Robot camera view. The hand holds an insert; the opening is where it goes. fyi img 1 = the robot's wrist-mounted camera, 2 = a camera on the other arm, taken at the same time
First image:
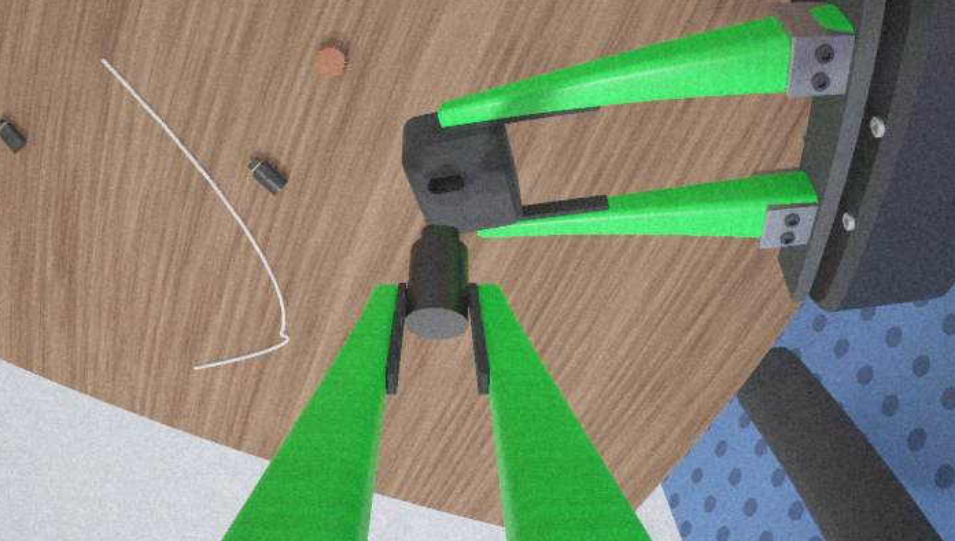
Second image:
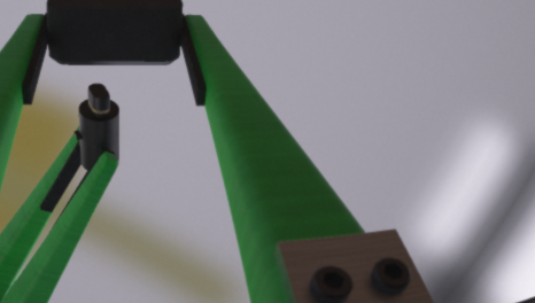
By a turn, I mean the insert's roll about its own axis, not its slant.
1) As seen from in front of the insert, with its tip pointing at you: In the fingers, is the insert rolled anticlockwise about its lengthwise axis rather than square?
yes
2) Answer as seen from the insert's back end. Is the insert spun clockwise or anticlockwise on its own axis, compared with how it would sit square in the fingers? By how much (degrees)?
4° clockwise
